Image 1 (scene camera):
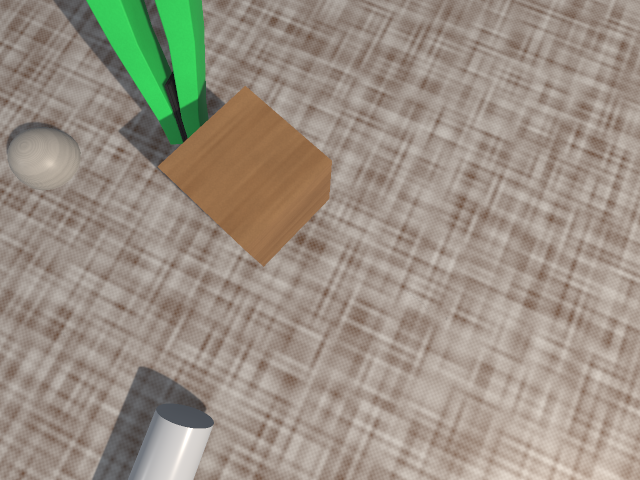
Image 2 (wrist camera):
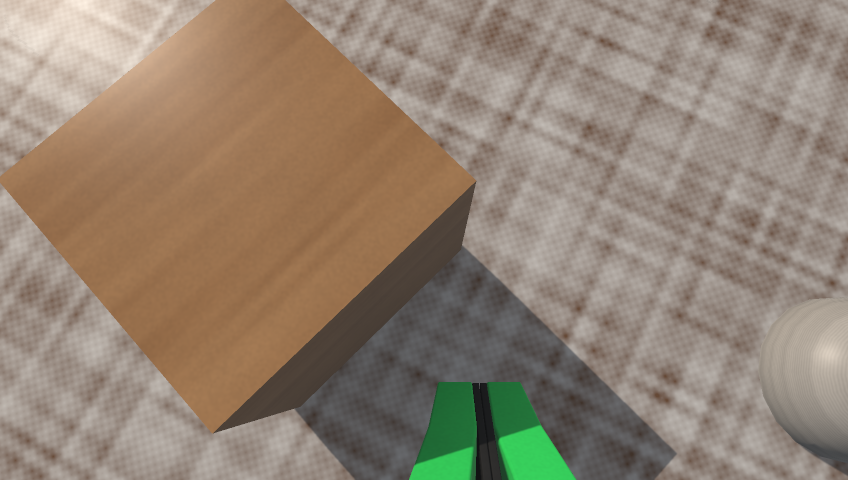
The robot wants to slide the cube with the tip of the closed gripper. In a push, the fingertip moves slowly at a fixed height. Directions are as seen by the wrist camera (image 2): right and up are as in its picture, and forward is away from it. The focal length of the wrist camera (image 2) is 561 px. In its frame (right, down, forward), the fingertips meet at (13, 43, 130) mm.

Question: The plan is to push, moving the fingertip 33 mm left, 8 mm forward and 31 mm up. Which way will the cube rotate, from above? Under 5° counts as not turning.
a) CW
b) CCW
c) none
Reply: c
